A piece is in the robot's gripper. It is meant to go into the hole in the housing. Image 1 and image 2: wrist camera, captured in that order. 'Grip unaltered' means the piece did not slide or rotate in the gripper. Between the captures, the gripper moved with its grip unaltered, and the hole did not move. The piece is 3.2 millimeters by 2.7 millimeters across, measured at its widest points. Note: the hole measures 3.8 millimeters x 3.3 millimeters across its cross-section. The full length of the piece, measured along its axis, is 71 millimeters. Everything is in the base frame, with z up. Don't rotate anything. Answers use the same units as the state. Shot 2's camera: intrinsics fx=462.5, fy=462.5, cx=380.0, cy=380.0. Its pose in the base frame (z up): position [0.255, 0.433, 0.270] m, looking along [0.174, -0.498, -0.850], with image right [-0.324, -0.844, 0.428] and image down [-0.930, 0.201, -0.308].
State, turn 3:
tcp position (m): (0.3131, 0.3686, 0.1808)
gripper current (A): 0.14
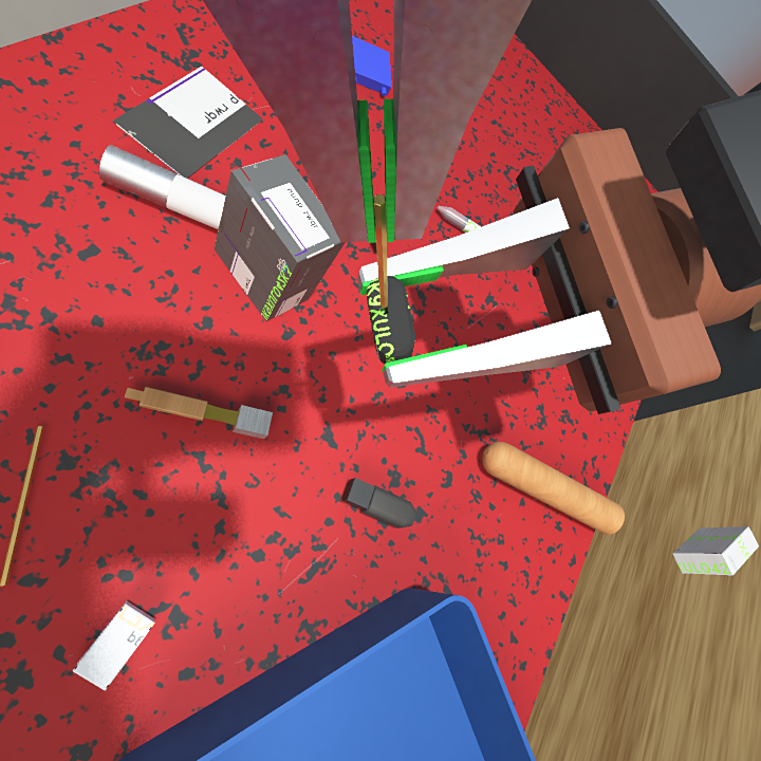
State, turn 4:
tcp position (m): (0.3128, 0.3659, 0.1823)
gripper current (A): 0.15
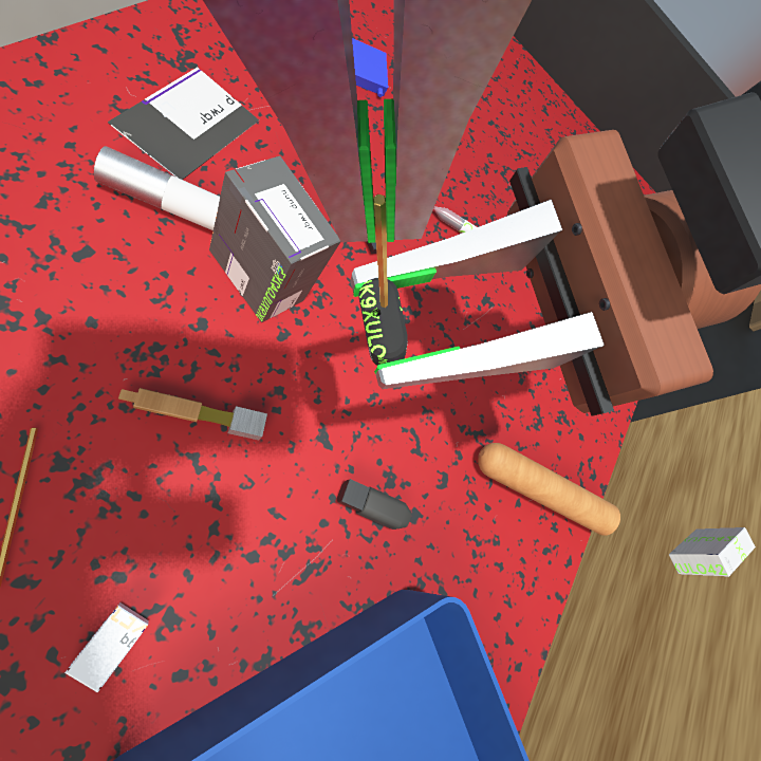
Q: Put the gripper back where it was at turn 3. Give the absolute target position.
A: (0.3131, 0.3686, 0.1808)
